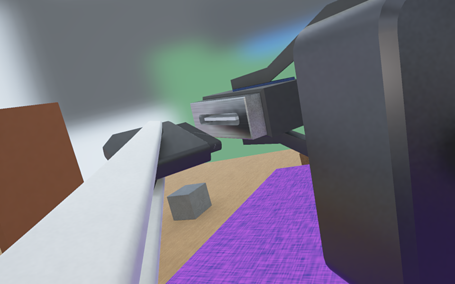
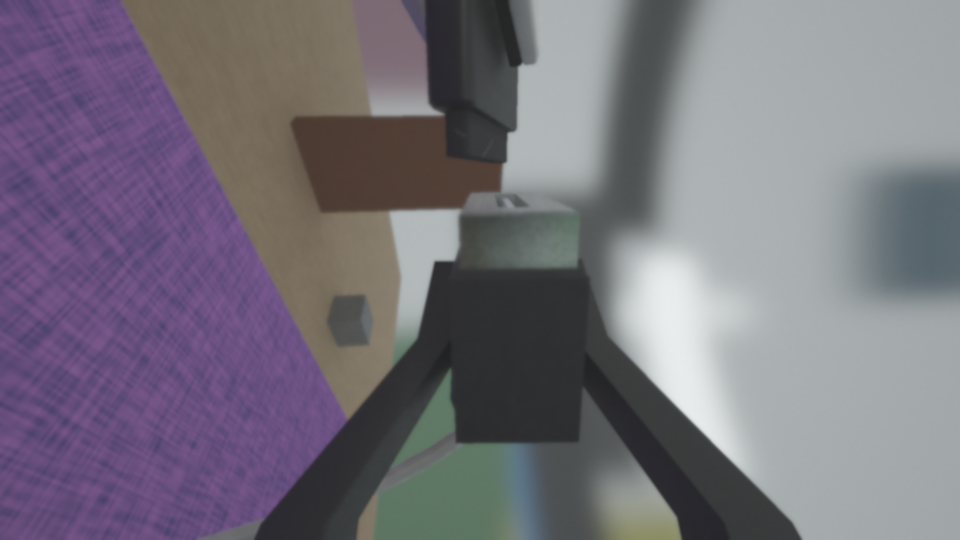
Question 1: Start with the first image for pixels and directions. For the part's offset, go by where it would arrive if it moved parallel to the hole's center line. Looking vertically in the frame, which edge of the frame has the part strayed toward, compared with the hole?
The bottom edge

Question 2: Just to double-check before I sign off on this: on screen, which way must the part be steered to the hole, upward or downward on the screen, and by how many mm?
Upward, 4.3 mm

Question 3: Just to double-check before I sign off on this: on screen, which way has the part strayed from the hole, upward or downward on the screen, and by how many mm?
Downward, 4.3 mm

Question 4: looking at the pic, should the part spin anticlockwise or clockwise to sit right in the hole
anticlockwise

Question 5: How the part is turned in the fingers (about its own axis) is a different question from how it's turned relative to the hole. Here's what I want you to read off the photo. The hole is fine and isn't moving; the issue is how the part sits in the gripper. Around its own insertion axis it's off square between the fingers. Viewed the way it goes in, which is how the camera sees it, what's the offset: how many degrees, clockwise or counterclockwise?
3 degrees counterclockwise

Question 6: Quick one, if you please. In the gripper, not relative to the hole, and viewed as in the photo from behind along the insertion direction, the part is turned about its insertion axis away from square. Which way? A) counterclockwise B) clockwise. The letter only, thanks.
A

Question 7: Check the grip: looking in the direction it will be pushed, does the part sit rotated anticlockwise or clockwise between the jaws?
It sits rotated anticlockwise between the jaws.

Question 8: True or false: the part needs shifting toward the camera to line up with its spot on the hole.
True

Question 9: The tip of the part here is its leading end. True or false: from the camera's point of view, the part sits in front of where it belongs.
False
